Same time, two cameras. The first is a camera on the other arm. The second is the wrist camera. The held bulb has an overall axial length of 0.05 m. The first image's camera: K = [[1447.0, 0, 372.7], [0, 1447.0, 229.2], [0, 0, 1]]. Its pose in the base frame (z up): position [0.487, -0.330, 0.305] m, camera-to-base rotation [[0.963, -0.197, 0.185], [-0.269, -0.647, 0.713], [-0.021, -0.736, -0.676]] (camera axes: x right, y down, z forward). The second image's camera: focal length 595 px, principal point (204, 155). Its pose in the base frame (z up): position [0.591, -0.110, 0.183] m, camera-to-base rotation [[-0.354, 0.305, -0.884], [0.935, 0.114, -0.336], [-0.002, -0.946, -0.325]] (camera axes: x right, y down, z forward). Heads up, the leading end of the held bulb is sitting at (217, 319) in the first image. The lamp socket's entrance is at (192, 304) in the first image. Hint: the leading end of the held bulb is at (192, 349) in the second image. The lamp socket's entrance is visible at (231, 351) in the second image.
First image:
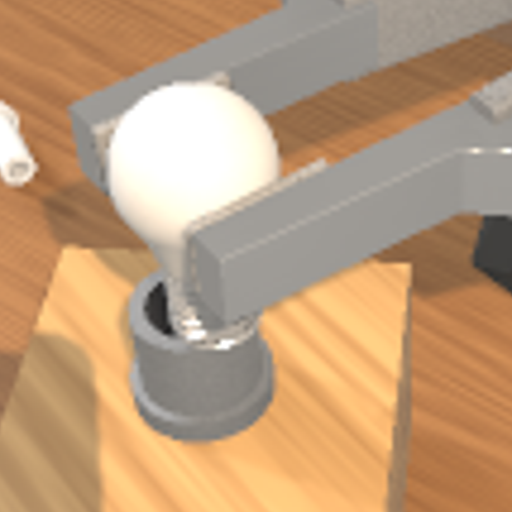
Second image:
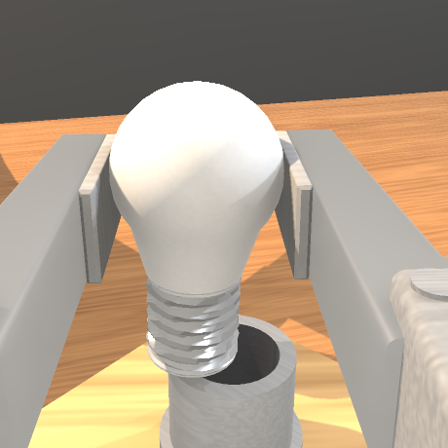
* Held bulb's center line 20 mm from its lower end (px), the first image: (204, 237)
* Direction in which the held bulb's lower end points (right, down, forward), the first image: [0.04, 0.75, 0.66]
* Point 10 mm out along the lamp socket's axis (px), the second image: (232, 305)
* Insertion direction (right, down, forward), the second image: [0.00, 0.95, 0.33]
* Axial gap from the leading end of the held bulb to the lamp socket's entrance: 1.3 mm
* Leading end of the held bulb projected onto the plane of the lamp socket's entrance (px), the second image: (192, 355)
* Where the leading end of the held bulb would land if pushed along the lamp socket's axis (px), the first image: (218, 324)
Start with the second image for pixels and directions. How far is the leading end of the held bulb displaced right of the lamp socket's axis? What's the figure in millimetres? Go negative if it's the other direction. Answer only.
-7.3
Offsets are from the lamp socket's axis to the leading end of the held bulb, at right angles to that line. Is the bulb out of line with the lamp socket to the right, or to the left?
left
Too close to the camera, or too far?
Too close.
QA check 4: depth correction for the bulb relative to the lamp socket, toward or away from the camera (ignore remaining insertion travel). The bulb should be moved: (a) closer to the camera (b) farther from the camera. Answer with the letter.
b
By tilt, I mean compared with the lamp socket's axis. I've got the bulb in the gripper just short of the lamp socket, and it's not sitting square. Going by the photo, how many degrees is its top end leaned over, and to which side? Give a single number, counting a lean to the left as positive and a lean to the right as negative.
-2°
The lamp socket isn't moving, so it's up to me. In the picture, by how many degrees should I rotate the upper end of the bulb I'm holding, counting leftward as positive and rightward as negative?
2°
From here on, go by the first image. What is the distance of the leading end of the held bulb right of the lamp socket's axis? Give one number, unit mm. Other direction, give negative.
4.2
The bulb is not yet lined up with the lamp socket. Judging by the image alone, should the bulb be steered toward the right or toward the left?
Toward the left
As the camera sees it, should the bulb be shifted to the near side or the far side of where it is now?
the far side
